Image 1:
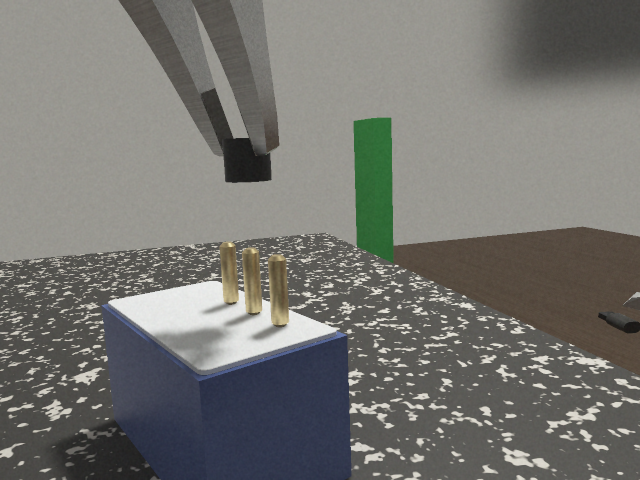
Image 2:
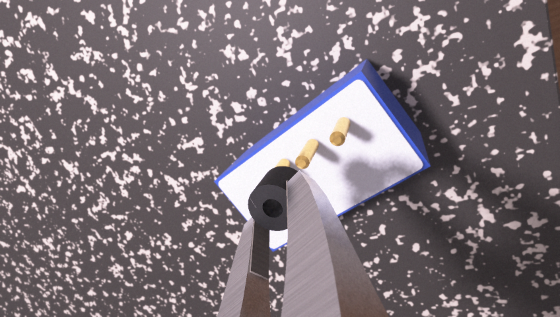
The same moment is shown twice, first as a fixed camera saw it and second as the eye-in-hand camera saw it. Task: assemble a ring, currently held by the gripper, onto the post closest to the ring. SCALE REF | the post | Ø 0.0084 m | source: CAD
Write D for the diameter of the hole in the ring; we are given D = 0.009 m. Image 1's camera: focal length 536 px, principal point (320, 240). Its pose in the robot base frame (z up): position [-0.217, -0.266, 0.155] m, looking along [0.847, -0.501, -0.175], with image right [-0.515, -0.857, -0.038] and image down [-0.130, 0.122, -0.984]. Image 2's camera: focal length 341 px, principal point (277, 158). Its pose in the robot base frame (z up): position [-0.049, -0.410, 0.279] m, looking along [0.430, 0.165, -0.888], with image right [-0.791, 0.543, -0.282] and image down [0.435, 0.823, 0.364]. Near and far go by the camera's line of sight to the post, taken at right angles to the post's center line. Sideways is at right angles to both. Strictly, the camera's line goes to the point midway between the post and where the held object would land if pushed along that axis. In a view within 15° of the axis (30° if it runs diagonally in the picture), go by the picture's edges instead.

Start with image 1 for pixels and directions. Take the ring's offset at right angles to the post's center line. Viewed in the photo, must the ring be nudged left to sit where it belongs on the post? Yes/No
Yes
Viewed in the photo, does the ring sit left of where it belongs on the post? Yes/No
No
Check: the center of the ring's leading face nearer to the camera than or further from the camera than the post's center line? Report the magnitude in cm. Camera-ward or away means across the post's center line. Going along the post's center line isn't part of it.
further, 0.04 cm
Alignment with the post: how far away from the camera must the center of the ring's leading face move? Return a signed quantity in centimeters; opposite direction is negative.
-0.04
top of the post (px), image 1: (250, 248)
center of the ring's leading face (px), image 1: (248, 180)
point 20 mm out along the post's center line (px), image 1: (247, 208)
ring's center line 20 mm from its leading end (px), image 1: (246, 138)
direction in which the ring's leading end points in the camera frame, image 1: [0.04, 0.98, 0.17]
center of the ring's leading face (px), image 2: (285, 187)
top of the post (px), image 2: (301, 163)
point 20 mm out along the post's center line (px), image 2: (293, 178)
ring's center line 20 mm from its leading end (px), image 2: (272, 208)
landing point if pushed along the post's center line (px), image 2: (300, 161)
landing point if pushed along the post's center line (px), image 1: (252, 248)
